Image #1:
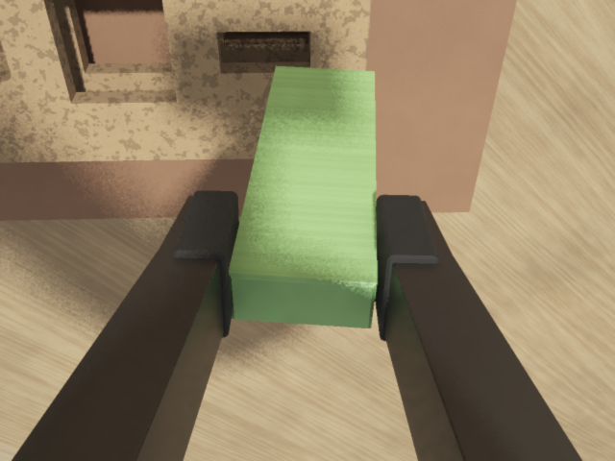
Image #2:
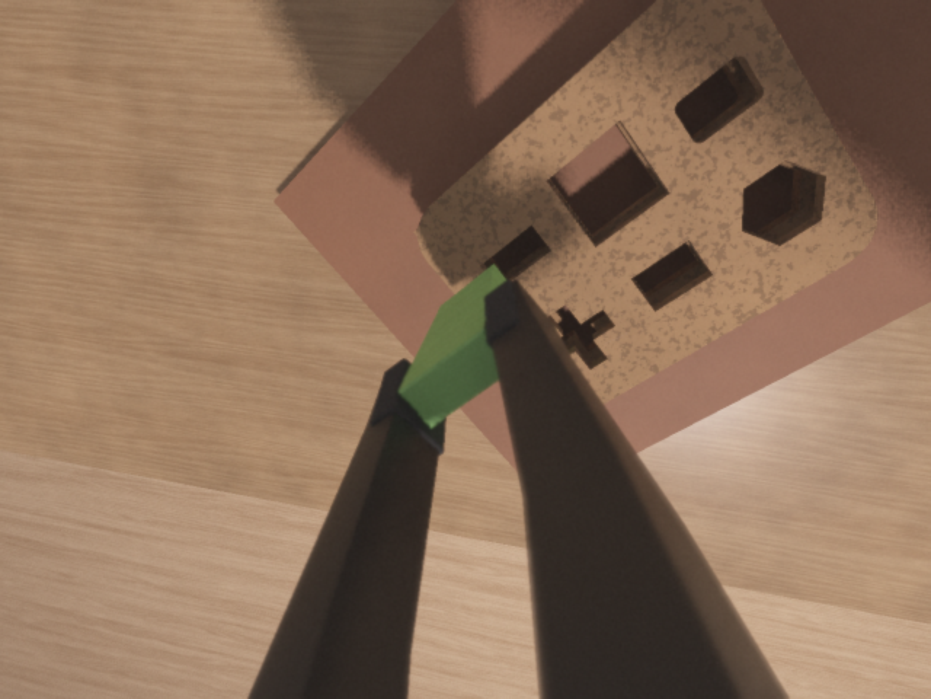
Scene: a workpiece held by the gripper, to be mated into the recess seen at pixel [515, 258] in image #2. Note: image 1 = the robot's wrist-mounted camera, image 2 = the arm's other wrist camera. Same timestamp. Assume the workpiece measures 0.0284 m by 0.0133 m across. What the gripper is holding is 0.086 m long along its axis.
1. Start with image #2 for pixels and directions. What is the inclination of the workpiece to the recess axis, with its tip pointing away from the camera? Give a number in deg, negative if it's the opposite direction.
5
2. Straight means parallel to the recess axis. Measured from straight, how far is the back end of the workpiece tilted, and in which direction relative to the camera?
5°, toward the camera
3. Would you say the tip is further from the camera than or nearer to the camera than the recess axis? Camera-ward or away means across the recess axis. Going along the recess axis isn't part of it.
further
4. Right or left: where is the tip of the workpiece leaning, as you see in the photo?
left
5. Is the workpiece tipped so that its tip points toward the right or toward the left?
Its tip points toward the left.
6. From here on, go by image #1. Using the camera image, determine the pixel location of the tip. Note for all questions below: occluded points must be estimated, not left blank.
(324, 88)
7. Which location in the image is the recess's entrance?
(264, 52)
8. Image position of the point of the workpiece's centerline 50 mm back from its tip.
(313, 192)
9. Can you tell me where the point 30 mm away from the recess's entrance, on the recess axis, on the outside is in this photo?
(263, 100)
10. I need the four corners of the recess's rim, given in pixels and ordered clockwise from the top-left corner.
(216, 32), (310, 31), (310, 72), (220, 73)
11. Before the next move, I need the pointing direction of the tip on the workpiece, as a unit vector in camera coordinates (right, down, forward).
[0.07, -0.66, 0.75]
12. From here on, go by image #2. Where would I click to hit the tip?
(476, 297)
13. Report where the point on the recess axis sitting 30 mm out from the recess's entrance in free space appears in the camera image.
(509, 276)
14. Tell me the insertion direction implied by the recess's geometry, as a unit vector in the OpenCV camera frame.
[0.17, -0.41, 0.90]
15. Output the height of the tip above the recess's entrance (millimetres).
23 mm
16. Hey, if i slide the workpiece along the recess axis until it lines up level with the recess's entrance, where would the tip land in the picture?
(484, 281)
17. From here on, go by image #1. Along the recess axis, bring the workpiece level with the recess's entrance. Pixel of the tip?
(320, 52)
